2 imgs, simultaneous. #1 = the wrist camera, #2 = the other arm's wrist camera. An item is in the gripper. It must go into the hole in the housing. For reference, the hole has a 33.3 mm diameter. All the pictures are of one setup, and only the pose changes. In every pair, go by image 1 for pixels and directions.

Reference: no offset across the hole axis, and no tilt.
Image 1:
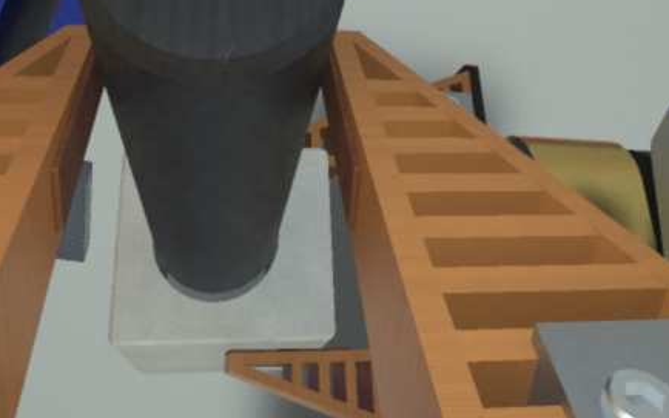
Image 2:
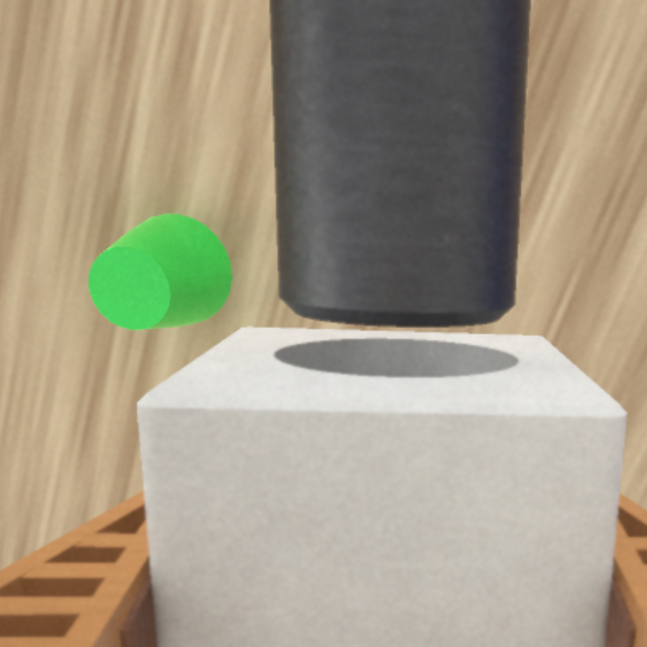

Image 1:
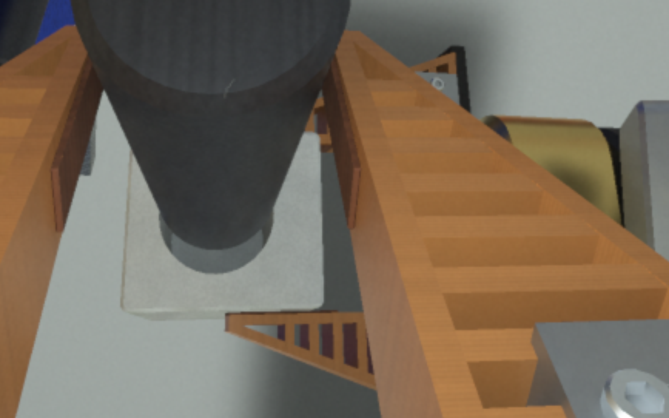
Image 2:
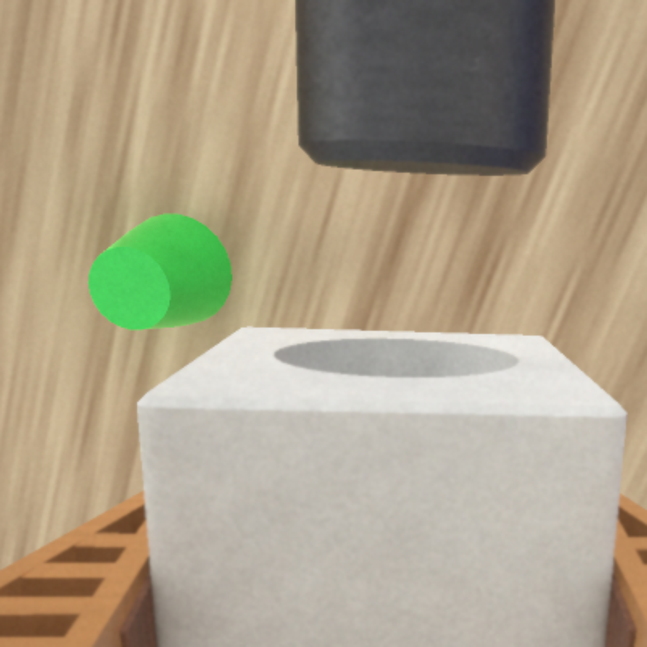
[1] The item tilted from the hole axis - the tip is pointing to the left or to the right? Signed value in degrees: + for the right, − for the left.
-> 0
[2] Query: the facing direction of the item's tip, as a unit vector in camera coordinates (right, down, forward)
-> [-0.12, 0.37, 0.92]

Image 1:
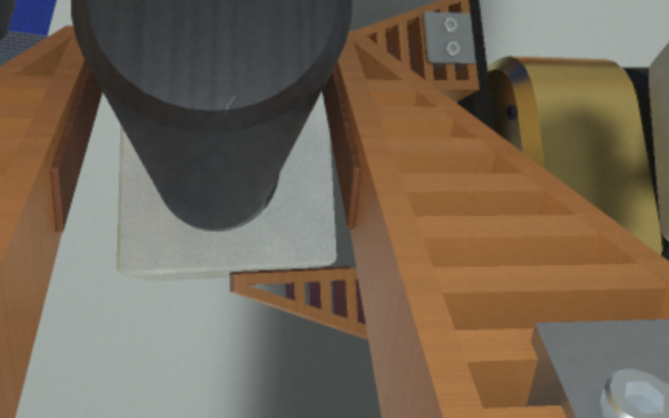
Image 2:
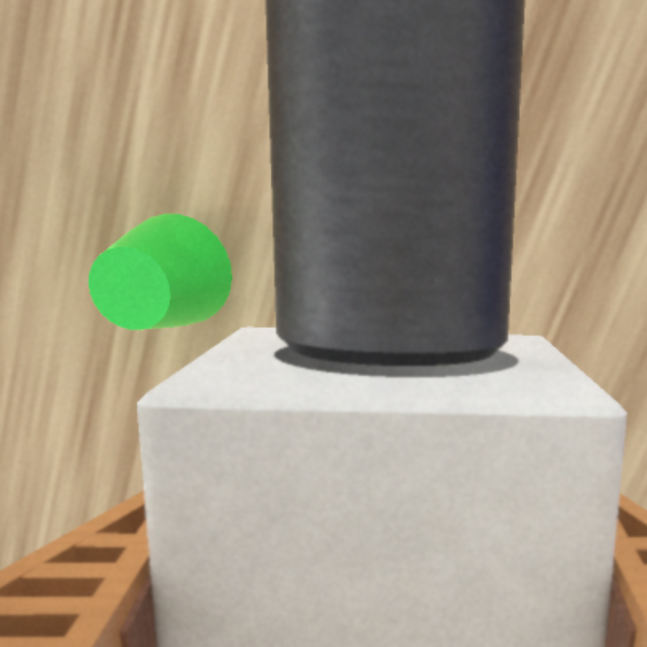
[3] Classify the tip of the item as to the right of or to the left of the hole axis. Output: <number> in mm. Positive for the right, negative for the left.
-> -0.7
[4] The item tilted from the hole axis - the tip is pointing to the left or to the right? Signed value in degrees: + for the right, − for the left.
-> 0
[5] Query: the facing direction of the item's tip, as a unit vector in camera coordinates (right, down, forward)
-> [-0.13, 0.32, 0.94]

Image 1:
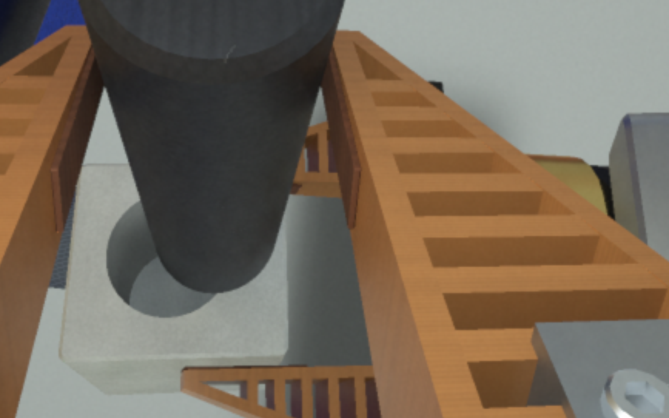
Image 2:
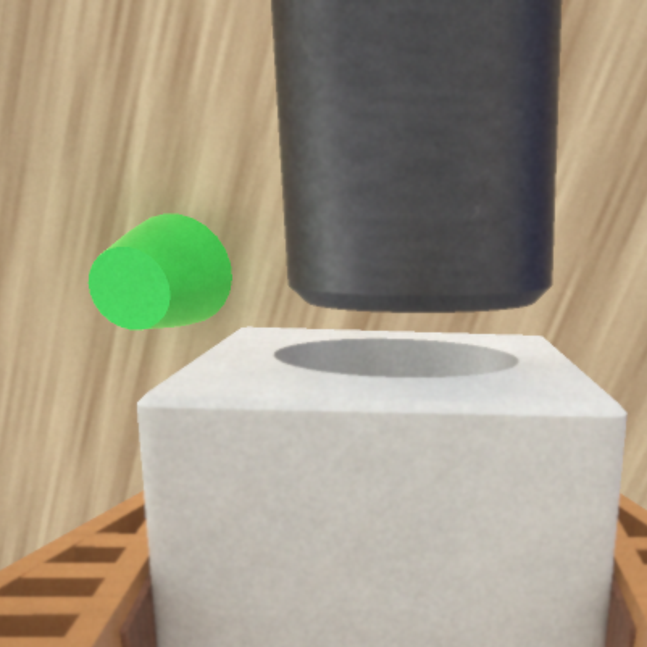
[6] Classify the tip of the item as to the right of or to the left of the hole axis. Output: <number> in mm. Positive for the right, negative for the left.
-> 11.9
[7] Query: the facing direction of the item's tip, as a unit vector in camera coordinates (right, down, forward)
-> [-0.12, 0.47, 0.88]

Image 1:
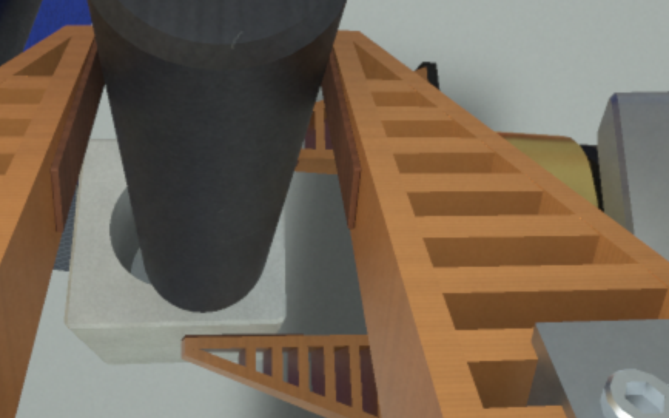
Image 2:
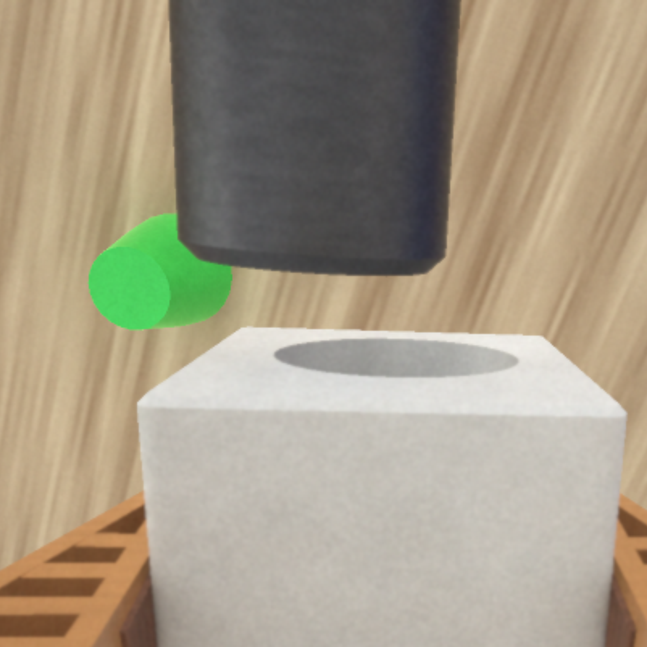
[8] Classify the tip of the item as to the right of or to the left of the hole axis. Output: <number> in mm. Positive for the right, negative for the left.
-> 9.9
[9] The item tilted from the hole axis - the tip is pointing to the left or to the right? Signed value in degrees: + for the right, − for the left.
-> -1
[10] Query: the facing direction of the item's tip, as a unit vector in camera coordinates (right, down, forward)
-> [-0.14, 0.50, 0.85]
